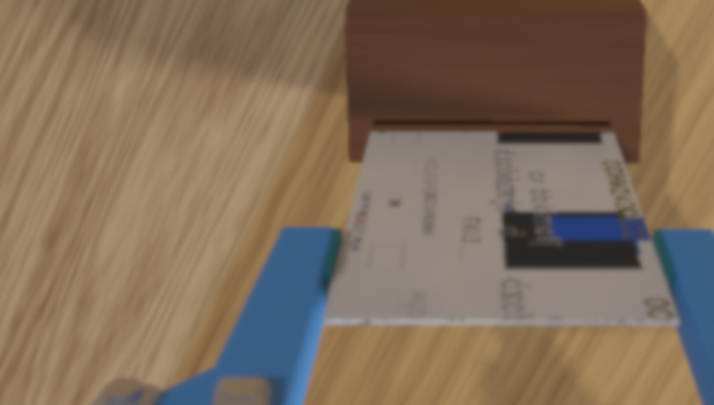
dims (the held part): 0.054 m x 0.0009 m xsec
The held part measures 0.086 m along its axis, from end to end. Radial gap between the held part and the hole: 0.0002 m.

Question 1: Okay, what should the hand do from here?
It's lined up and straight, so guide it straight in.
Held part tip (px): (492, 133)
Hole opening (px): (491, 123)
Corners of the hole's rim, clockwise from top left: (377, 120), (606, 120), (605, 126), (377, 125)
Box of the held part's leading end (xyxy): [377, 131, 607, 136]
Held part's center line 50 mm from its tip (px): (496, 225)
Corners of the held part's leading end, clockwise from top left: (377, 131), (607, 132), (607, 136), (377, 135)
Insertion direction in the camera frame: [0.00, -0.30, 0.95]
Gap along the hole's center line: 7.0 mm
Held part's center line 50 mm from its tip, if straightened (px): (496, 225)
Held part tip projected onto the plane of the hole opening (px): (491, 123)
